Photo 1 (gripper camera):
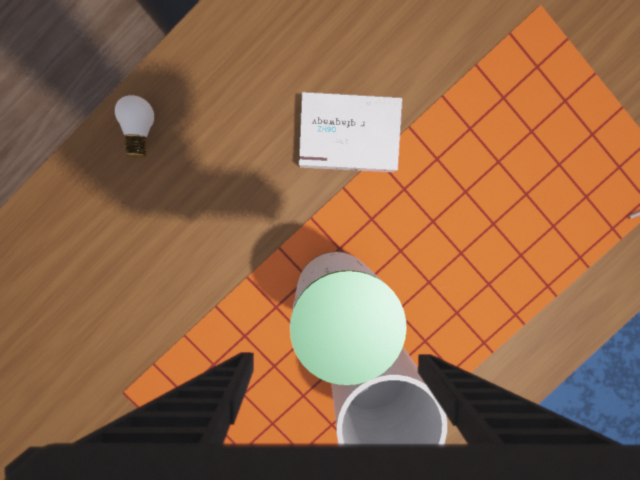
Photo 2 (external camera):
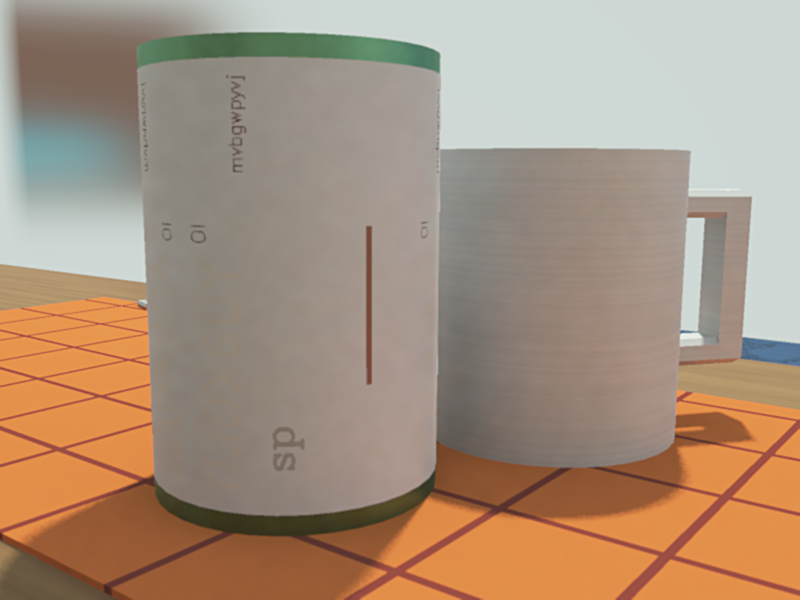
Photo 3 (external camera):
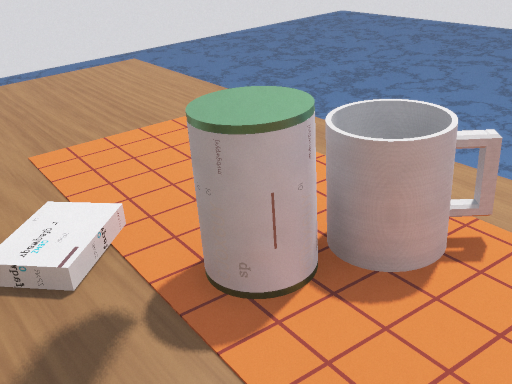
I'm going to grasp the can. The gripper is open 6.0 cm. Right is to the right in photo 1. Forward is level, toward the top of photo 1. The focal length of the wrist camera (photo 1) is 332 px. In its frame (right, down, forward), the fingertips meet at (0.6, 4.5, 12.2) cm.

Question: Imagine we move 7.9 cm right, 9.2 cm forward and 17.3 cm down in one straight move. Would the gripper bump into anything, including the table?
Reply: No.

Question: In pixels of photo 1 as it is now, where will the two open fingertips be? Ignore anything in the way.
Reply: (378, 169) and (446, 171)

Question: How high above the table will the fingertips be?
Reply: 2.5 cm

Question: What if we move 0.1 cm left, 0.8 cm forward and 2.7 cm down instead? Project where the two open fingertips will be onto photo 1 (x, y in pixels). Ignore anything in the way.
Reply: (262, 317) and (396, 319)

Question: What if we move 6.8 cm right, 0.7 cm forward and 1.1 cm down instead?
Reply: (428, 330) and (575, 331)

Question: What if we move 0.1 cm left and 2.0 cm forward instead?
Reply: (249, 306) and (415, 309)

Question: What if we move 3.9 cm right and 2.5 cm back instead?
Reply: (360, 425) and (518, 426)
